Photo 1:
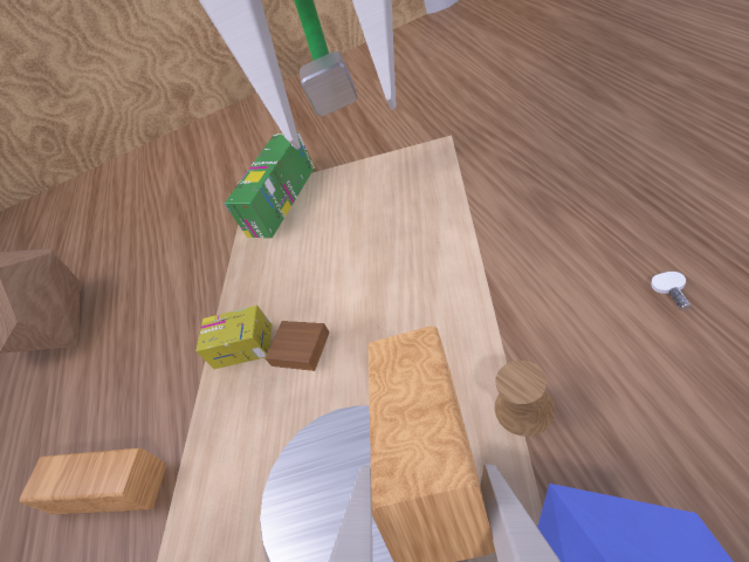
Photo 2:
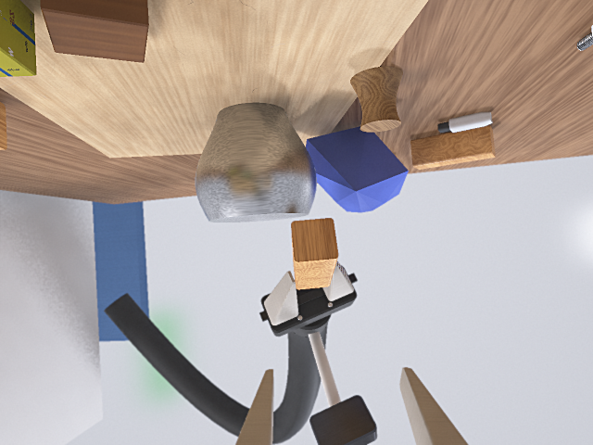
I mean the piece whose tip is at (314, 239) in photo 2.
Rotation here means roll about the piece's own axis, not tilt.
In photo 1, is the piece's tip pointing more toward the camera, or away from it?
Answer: away
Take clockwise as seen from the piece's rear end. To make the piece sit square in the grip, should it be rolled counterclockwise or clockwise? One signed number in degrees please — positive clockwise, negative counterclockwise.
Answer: 17.6
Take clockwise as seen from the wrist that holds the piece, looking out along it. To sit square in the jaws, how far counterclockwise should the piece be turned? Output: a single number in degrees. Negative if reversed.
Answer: -17.6
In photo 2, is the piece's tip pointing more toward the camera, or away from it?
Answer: toward
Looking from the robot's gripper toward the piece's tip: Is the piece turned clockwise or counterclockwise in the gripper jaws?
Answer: counterclockwise
